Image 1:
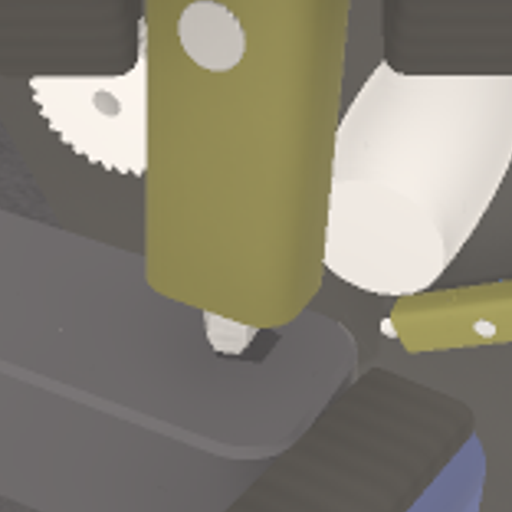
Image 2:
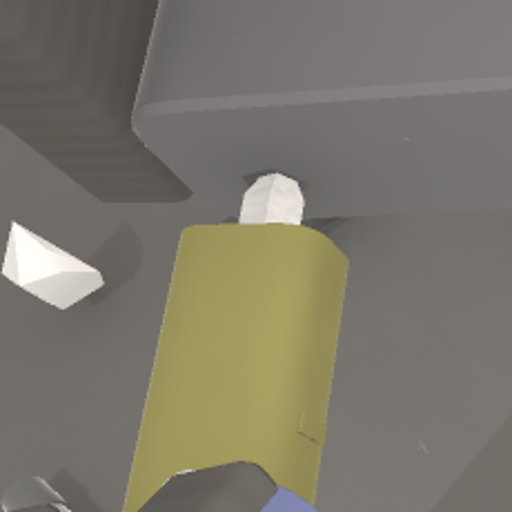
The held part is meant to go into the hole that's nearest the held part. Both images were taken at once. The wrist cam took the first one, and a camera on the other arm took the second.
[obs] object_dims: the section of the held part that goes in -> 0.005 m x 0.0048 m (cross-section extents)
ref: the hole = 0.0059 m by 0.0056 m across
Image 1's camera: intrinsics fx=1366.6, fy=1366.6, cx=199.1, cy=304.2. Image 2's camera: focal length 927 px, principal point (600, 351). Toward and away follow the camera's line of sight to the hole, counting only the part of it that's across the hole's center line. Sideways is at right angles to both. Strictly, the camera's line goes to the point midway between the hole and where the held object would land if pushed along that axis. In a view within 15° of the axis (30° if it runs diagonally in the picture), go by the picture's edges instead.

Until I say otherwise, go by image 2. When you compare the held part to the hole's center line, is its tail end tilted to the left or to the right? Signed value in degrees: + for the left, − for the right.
1
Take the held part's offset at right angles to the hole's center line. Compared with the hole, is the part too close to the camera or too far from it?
Too close
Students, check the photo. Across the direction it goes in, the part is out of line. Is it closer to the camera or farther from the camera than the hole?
Closer
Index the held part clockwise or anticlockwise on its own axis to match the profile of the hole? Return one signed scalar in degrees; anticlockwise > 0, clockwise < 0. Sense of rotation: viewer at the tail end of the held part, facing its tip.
0
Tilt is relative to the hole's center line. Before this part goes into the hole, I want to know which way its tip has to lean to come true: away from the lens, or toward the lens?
Away from the lens
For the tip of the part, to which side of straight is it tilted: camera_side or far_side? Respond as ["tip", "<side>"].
["tip", "camera_side"]
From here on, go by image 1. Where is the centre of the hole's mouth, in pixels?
(244, 340)
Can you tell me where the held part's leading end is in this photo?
(230, 342)
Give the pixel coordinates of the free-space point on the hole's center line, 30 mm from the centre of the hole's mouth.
(242, 1)
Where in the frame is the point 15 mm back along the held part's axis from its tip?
(238, 186)
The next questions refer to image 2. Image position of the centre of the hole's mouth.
(277, 186)
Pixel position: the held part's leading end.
(279, 181)
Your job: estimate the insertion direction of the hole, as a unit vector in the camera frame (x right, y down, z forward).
[0.02, -0.93, 0.37]
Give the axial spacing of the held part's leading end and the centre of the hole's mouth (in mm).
0
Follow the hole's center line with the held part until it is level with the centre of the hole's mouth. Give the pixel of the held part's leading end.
(279, 179)
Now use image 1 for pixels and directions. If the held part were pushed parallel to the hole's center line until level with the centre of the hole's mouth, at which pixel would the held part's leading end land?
(230, 344)
